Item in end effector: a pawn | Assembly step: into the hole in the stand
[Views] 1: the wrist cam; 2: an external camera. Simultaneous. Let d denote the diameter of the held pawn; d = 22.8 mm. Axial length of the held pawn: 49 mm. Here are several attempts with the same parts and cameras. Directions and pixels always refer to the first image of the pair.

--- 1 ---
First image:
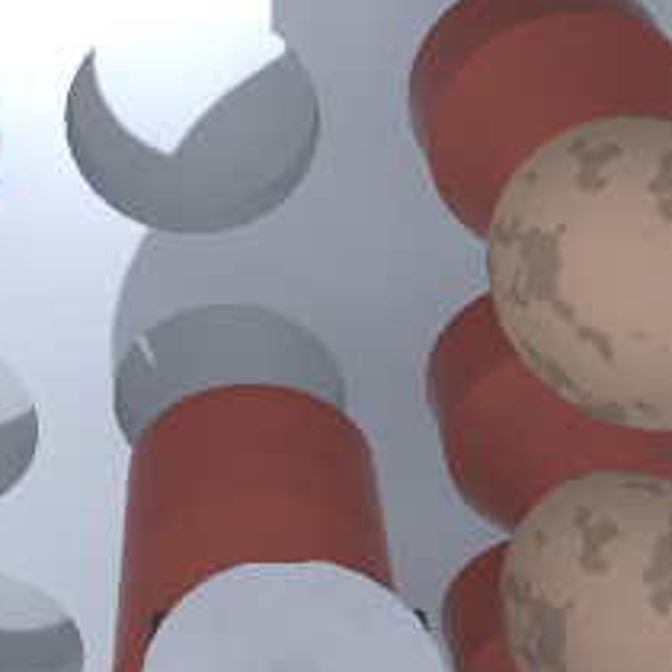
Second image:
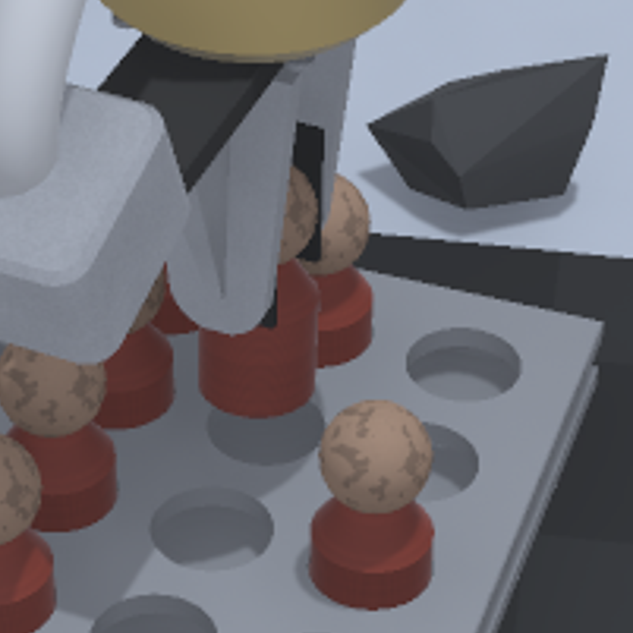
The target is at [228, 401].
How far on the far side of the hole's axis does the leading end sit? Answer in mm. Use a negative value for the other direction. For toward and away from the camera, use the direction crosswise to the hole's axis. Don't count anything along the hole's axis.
-0.2
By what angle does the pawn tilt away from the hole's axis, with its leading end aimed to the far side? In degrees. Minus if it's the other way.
-4
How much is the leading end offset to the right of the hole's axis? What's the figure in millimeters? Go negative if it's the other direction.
2.0
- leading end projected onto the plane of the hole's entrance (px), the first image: [249, 400]
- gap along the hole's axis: 9.8 mm

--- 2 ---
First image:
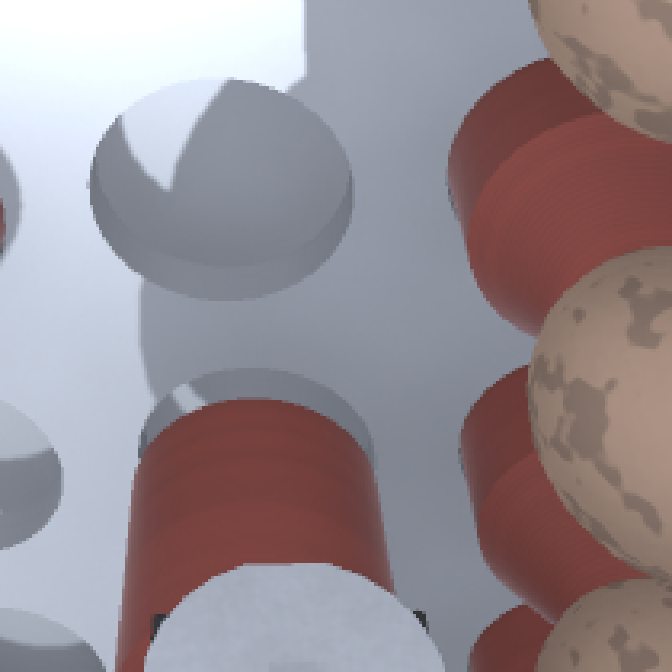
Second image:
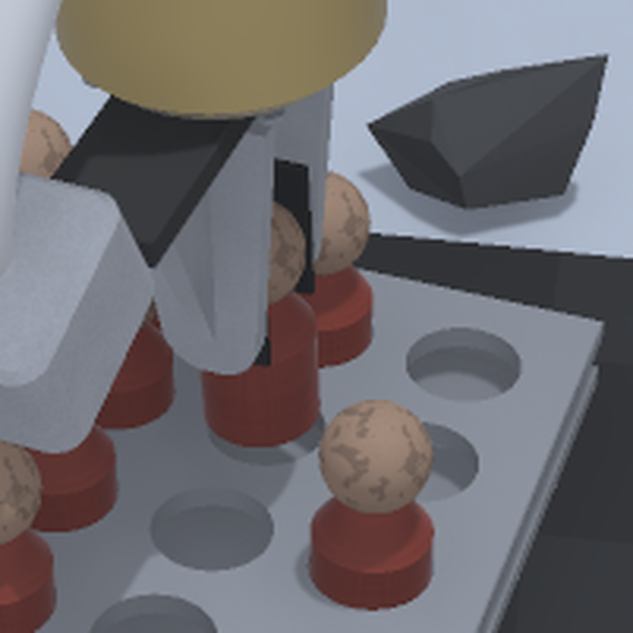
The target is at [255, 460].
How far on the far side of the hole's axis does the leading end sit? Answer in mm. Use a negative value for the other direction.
-2.1
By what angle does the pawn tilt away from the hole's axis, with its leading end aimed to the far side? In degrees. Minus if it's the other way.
4
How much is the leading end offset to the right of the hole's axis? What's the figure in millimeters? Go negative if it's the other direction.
-0.1
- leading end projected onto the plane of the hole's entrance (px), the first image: [255, 444]
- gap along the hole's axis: 6.0 mm

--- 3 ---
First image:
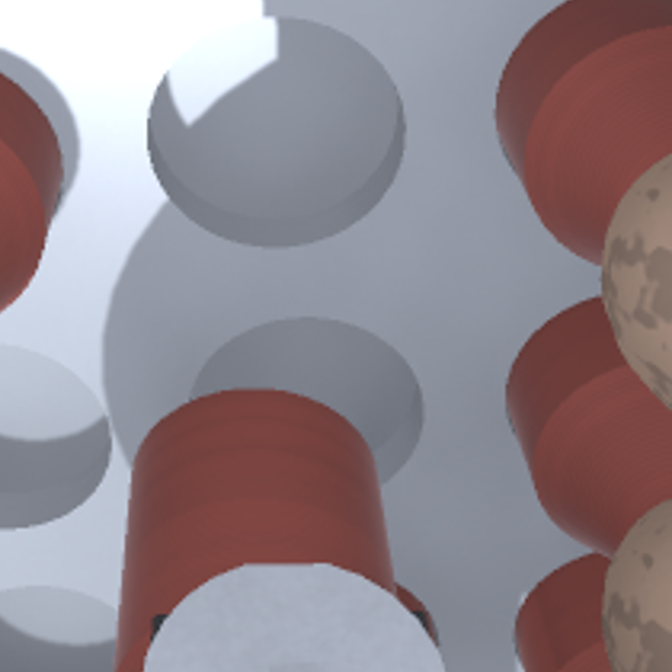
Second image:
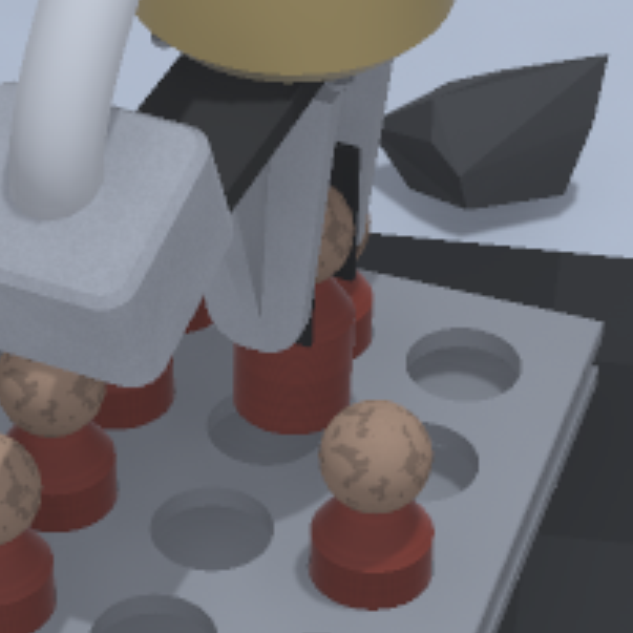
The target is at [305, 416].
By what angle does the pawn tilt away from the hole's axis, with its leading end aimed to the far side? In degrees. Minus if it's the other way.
-3
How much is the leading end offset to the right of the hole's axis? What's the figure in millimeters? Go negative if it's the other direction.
-5.3
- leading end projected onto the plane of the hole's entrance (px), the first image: [251, 416]
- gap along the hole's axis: 8.5 mm

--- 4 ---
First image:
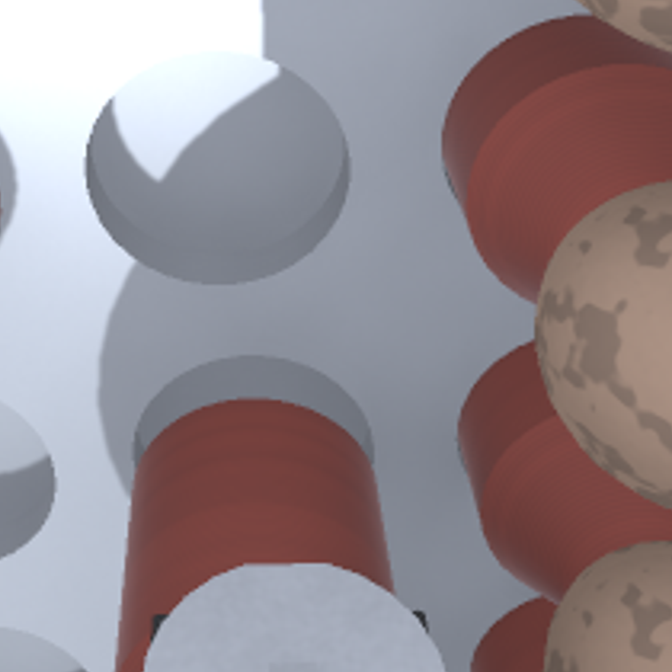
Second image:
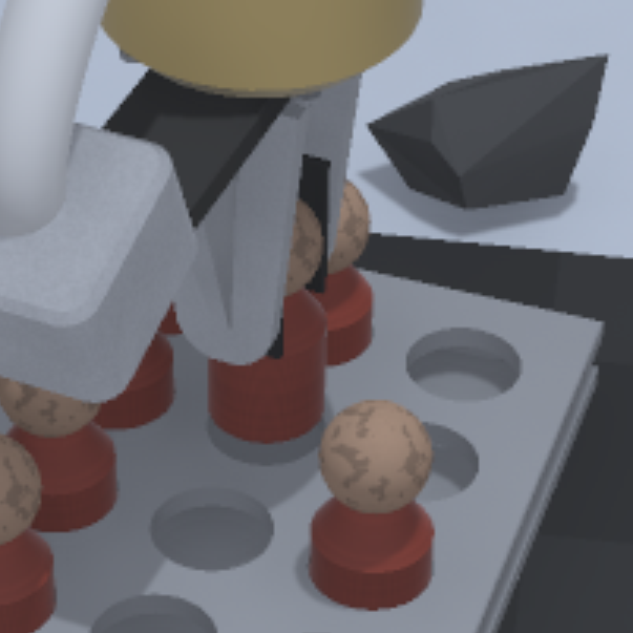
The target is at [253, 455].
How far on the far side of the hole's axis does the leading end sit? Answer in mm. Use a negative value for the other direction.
0.0
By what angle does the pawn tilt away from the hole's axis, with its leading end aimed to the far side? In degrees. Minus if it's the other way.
0
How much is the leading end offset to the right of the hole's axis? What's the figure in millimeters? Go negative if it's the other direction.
0.0
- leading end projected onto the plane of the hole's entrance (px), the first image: [253, 455]
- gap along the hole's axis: 4.9 mm

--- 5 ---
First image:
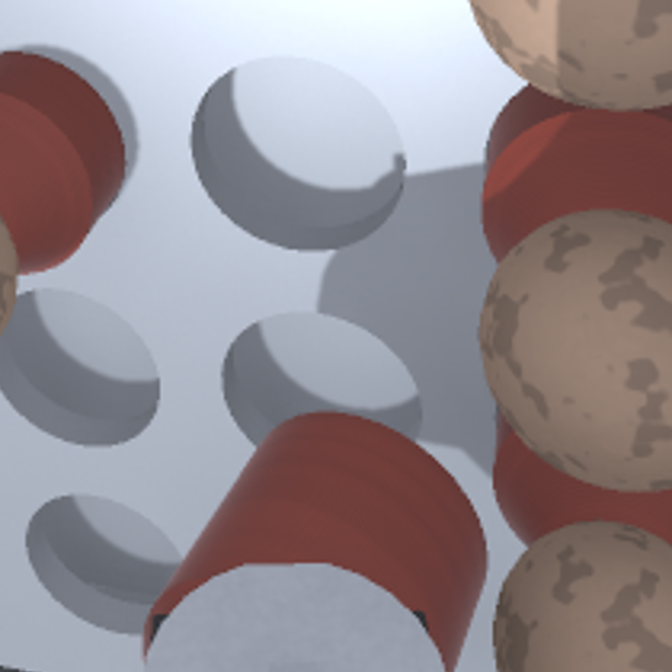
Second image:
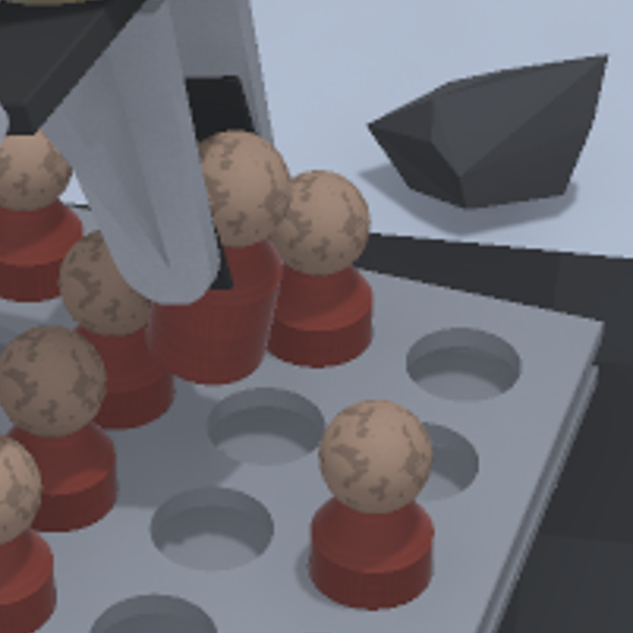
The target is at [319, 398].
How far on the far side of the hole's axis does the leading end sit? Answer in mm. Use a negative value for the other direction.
-9.6
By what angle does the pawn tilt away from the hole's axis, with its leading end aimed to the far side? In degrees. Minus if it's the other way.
1
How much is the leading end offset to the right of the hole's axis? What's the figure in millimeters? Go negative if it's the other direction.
7.4
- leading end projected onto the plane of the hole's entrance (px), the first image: [400, 354]
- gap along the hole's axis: 23.6 mm
